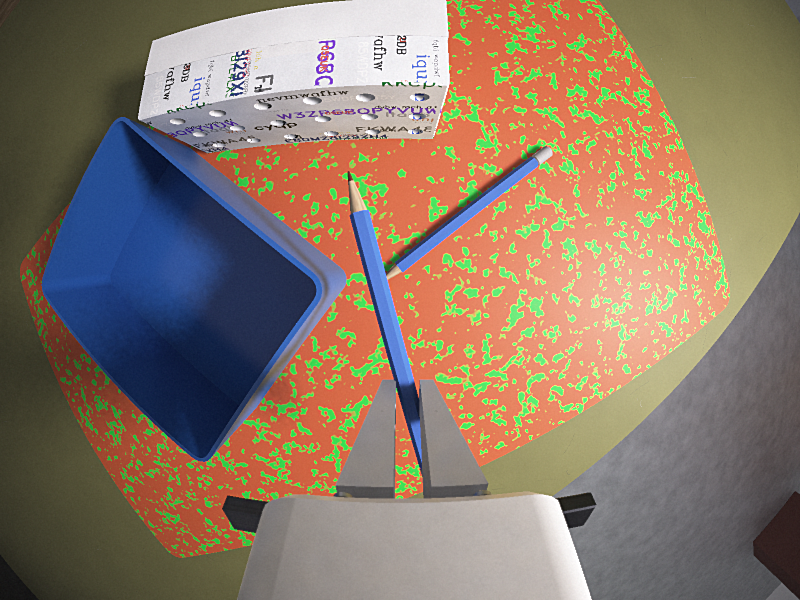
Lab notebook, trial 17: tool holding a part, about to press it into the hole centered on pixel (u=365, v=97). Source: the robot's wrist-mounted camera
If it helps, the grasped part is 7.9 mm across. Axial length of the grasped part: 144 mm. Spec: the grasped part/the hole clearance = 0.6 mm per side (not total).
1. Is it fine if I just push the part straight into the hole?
No. Swing the part's back end 15° to the left and 2° away from the viewer, pivoting on its leading end. Move the part 7 mm to the right and 18 mm away from the viewer. Then slide it straight in.

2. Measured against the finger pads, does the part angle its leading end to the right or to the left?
left
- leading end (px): [348, 171]
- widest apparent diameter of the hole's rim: 19 px
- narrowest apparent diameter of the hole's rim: 8 px
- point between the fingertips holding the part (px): [407, 388]
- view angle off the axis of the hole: 65°
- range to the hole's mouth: 17.7 cm
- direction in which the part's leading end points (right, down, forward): [-0.25, -0.96, -0.11]
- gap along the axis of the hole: 41 mm
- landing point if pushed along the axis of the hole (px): [351, 79]
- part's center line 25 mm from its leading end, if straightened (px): [347, 233]
